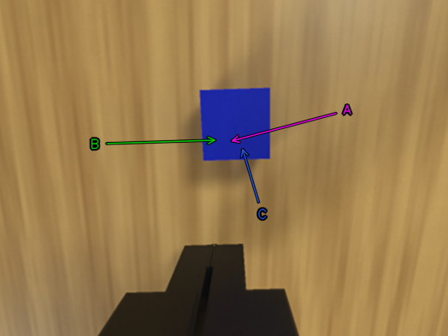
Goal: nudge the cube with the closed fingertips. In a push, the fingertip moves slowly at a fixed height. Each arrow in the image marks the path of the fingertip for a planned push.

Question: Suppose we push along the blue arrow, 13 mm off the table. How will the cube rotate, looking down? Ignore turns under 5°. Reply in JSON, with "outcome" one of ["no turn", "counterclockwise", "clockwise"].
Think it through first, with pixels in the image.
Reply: The push goes from (258, 202) to (242, 149).
In the image, it goes mostly up.
The center of mass is at (235, 125).
The push's line passes through the center of mass.
Pushing up, through the center of mass, slides it with almost no turn.
Answer: {"outcome": "no turn"}
